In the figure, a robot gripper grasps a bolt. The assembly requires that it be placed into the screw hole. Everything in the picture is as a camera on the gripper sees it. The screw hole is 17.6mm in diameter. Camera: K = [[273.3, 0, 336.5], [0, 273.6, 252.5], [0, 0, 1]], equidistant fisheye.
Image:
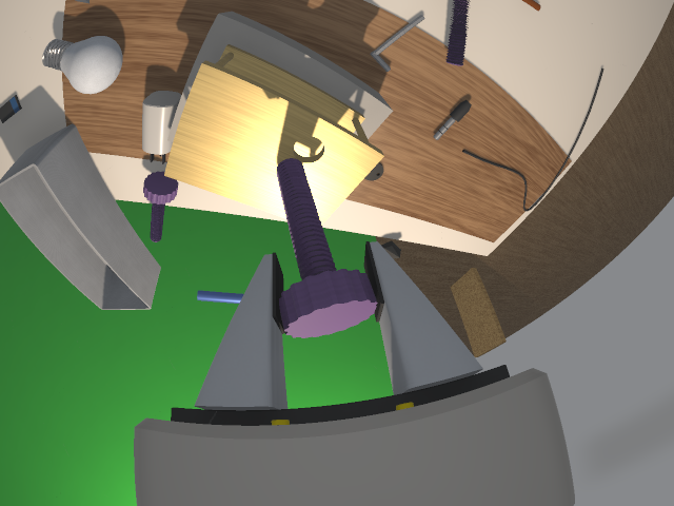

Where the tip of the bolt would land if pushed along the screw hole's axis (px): (289, 165)
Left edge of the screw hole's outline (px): (293, 150)
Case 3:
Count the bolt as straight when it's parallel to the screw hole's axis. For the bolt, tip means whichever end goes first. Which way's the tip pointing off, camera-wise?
Toward the camera.
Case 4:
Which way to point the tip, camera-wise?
Away from the camera.
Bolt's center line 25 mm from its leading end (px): (297, 198)
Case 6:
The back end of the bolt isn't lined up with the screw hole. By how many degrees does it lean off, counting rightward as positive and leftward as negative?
+9°
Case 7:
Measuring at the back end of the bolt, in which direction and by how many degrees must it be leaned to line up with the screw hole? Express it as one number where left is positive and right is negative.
+9°
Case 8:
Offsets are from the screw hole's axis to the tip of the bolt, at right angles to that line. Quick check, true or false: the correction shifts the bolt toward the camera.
True
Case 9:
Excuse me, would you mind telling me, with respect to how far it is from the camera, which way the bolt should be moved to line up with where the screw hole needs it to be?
Nearer the camera
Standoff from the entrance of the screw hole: 0.0028 m
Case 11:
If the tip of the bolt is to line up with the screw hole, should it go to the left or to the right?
Right
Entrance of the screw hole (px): (308, 150)
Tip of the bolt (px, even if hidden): (289, 168)
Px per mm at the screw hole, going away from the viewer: 1.5
